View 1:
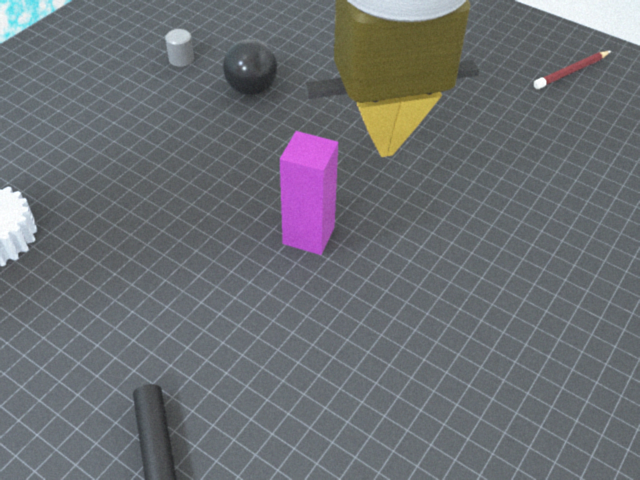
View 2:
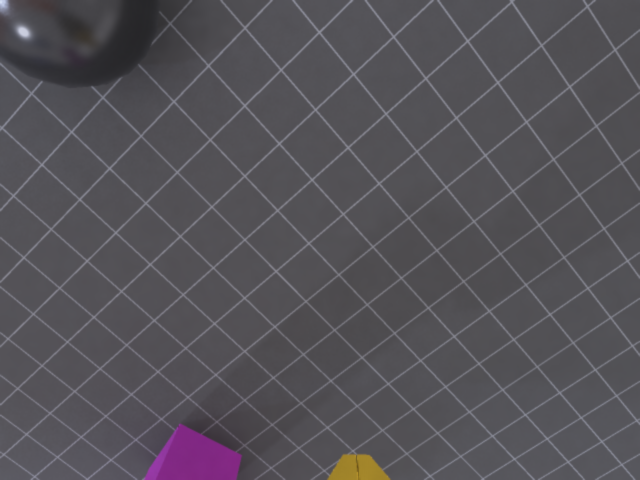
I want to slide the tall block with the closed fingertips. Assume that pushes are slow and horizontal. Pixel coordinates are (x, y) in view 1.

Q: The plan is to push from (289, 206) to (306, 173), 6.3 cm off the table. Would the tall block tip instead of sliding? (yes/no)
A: yes
